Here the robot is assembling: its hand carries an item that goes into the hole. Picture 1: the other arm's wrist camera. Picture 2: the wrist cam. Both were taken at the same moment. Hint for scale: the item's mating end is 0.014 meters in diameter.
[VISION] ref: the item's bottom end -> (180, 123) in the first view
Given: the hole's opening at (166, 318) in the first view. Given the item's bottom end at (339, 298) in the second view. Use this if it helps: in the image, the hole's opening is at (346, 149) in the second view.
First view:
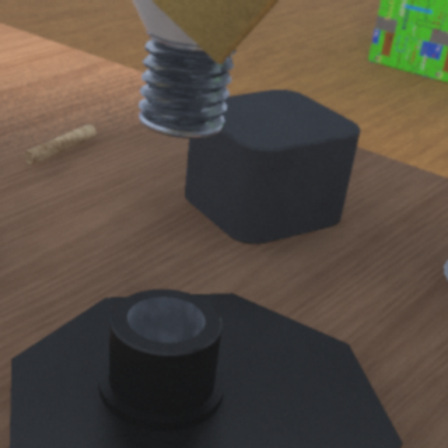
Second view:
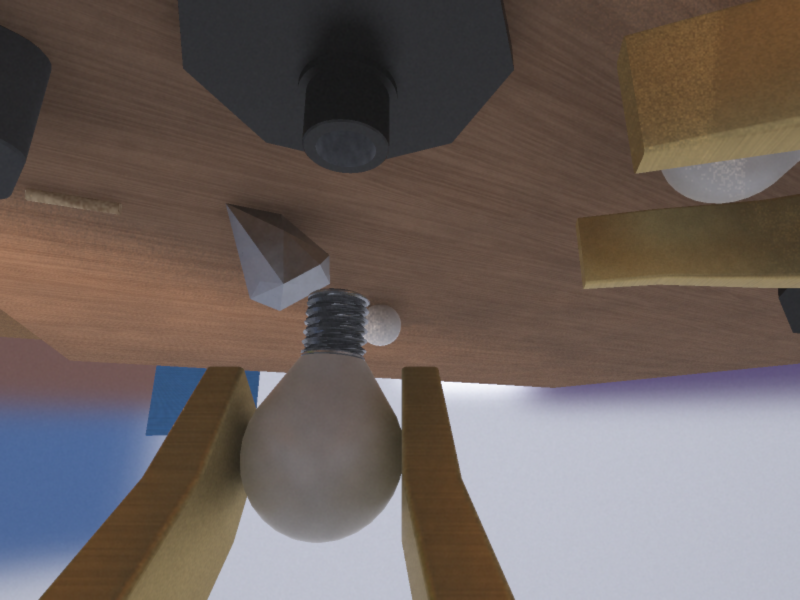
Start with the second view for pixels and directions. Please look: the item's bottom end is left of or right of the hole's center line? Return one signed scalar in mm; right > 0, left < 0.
-0.2
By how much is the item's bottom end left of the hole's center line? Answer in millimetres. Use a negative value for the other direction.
0.2
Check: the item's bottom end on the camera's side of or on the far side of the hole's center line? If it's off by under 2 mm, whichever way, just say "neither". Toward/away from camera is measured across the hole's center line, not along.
neither
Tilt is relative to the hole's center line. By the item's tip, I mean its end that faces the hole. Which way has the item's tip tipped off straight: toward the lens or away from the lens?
Away from the lens, by 2.4°.
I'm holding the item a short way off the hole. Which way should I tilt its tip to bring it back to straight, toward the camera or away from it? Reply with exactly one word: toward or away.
toward
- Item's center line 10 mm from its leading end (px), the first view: (188, 59)
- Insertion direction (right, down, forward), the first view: [-0.03, 0.80, 0.61]
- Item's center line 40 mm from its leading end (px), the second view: (320, 494)
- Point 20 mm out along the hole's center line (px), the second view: (343, 223)
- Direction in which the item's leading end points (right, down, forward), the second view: [0.04, -0.94, 0.33]
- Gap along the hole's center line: 38.3 mm
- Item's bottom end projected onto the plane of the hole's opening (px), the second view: (345, 150)
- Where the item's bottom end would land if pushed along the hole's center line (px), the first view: (166, 318)
